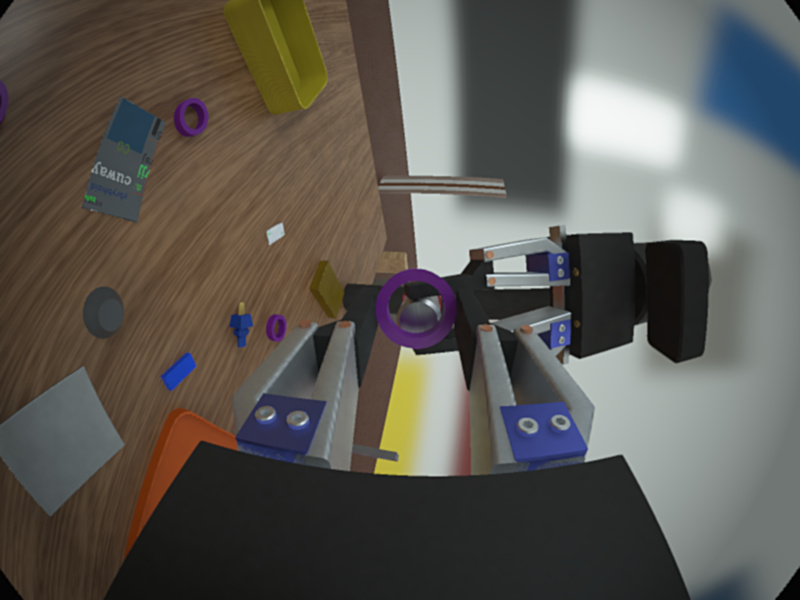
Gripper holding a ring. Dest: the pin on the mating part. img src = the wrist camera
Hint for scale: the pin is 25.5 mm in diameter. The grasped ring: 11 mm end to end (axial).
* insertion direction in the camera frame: [0.10, -0.15, 0.98]
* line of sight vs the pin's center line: 14°
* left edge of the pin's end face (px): [399, 320]
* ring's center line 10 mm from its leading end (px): [416, 309]
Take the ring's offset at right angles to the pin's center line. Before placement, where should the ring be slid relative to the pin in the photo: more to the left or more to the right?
It should be slid more to the right.
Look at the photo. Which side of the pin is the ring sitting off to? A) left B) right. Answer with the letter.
A
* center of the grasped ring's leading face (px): [415, 306]
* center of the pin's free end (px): [418, 321]
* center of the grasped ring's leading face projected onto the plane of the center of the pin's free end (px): [416, 302]
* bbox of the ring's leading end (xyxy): [378, 268, 453, 342]
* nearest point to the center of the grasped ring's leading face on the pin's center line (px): [417, 325]
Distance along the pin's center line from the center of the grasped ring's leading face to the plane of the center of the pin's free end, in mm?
Can't tell exactly from nearly end-on: roughly 5 to 23 mm. A look from the side would help.
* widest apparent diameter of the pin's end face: 38 px
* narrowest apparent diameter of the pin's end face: 37 px
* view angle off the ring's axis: 10°
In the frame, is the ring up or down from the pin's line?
It's up from the line in the frame.
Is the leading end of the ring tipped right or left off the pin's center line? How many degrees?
left, 4°
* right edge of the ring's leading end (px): [453, 306]
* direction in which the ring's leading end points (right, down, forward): [0.03, -0.13, 0.99]
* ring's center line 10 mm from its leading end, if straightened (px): [414, 310]
